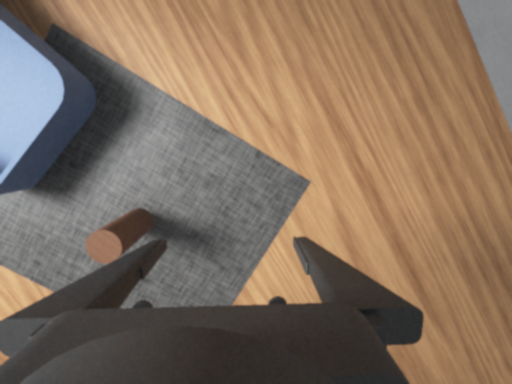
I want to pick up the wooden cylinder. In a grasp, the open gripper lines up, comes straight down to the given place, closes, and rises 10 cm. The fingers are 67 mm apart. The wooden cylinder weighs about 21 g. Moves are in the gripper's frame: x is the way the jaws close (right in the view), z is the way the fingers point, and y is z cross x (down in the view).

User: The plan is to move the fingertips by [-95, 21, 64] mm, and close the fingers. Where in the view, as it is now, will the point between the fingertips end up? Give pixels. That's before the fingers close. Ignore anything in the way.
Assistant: [112, 241]

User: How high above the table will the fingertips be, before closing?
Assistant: 56 mm

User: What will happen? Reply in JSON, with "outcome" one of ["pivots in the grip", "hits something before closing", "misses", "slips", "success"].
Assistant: {"outcome": "success"}

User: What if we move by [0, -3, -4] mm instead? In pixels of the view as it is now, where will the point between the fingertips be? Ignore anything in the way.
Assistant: [229, 240]

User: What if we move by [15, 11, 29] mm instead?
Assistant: [257, 242]
